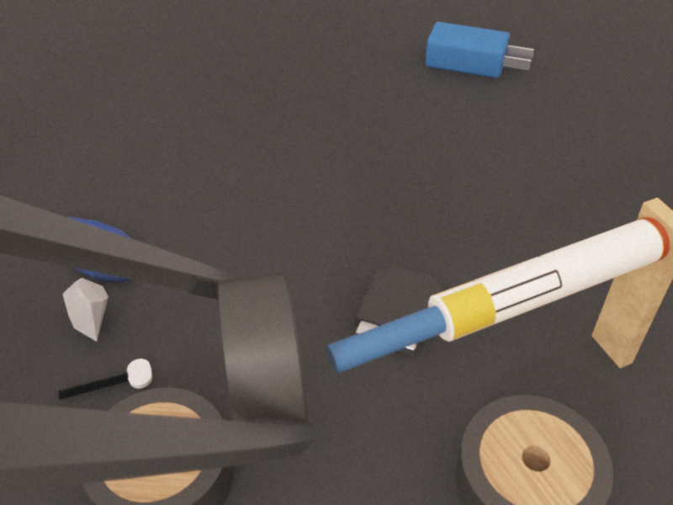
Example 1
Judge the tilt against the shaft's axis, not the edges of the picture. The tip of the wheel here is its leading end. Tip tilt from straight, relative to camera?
8° toward the camera.
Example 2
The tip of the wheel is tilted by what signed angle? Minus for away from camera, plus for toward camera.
+8°
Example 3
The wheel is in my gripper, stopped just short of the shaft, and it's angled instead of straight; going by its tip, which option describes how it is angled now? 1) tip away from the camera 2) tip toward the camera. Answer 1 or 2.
2
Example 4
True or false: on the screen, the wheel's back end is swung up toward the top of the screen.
True
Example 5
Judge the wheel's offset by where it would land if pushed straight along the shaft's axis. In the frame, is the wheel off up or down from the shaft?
up
